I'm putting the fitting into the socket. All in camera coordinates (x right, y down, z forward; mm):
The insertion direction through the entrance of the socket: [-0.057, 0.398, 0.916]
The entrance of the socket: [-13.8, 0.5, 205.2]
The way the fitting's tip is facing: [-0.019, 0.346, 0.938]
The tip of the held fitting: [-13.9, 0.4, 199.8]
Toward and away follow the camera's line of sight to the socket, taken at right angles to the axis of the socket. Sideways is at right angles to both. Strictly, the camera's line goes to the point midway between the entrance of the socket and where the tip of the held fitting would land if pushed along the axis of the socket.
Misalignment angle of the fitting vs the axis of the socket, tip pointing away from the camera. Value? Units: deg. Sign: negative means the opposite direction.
3

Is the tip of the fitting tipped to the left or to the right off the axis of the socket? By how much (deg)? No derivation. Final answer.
2 deg right

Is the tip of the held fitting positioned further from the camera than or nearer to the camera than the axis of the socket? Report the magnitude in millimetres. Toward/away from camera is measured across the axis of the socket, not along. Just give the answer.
2 mm nearer

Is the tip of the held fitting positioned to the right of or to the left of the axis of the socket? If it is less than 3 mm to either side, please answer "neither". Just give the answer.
neither
